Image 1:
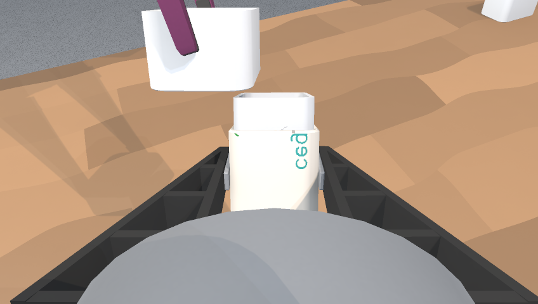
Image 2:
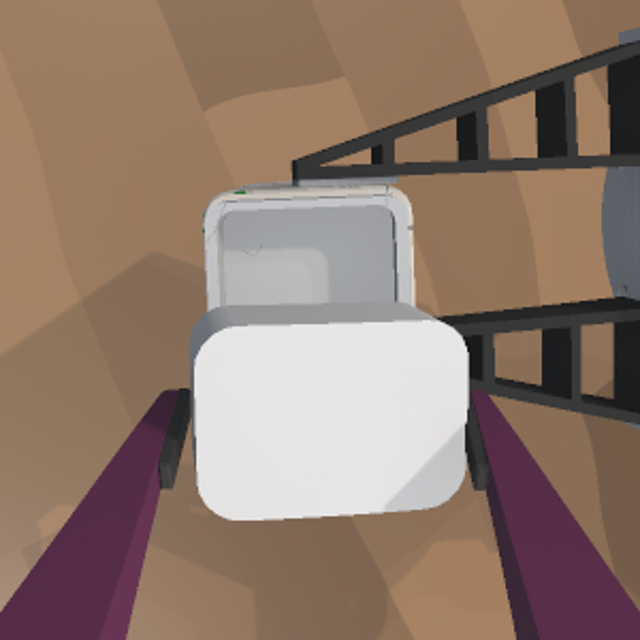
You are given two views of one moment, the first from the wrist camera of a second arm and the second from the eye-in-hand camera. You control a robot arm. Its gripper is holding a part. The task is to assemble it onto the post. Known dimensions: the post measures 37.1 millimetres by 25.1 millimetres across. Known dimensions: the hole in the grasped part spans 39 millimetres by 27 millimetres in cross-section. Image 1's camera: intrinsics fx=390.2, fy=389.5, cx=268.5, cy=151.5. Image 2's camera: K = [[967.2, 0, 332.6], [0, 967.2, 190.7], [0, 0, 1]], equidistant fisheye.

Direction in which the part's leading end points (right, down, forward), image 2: [-0.18, -0.03, 0.98]
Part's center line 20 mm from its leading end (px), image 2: (332, 418)
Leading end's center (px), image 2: (312, 390)
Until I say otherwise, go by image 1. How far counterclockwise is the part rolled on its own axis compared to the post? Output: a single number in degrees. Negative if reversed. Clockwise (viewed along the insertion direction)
-2.3
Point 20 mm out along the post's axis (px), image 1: (273, 34)
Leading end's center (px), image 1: (211, 77)
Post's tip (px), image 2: (307, 268)
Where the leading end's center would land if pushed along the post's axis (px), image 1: (212, 95)
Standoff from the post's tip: 6.0 mm
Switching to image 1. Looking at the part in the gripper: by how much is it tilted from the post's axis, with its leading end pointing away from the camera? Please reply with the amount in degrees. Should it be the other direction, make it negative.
10.4
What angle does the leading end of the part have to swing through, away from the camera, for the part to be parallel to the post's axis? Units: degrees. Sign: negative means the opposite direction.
-10.4
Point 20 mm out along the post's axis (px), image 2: (304, 282)
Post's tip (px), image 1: (273, 94)
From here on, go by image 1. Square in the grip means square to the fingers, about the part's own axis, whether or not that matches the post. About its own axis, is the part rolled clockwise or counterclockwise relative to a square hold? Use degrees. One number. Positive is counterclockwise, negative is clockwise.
0.0
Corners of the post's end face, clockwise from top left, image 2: (203, 203), (406, 195), (411, 331), (210, 339)
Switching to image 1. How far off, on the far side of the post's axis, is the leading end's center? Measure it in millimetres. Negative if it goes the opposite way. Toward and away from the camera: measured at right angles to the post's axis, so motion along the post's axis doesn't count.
1.6
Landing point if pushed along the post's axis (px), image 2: (312, 382)
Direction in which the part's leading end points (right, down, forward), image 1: [0.01, 0.93, 0.37]
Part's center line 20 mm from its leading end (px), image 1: (207, 16)
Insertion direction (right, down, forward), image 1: [0.01, 0.98, 0.19]
